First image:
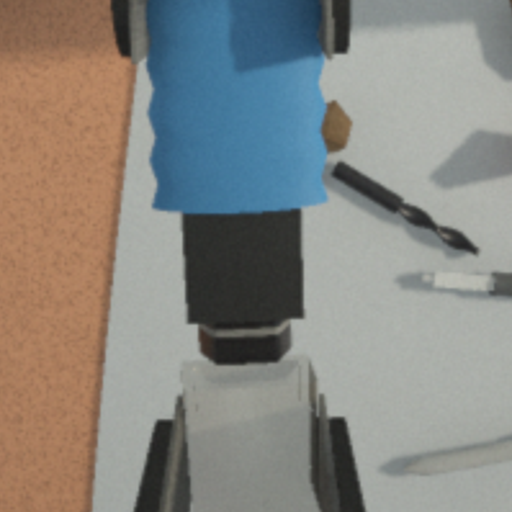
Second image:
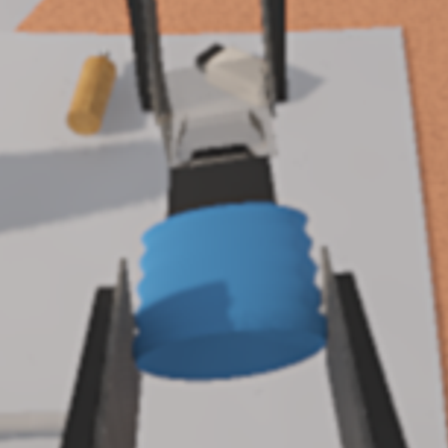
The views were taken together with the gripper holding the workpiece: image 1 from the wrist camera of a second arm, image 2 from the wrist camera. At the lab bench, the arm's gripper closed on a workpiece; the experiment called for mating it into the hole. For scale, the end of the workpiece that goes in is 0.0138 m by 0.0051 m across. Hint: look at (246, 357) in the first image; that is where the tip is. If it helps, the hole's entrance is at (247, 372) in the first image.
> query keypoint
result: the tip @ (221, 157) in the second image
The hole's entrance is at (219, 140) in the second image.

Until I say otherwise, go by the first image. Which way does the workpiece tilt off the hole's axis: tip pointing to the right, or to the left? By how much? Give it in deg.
0°
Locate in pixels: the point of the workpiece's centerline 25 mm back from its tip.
(240, 199)
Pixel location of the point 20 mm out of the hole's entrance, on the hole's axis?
(242, 245)
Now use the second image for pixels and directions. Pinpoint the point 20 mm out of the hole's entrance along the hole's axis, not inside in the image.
(221, 197)
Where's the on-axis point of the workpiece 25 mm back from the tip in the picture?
(224, 233)
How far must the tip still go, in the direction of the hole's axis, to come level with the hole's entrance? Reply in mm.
1.1 mm
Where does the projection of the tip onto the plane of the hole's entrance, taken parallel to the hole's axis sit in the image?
(221, 154)
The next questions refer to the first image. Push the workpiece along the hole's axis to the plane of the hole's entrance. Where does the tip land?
(246, 364)
